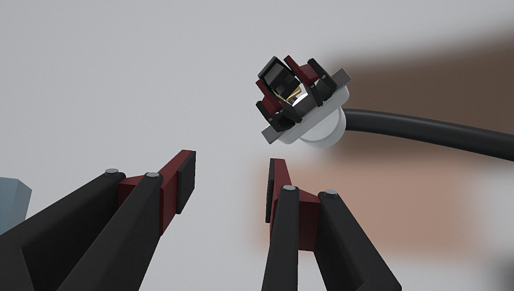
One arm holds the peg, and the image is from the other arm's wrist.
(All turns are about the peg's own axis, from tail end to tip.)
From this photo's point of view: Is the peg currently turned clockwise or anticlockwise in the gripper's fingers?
Anticlockwise
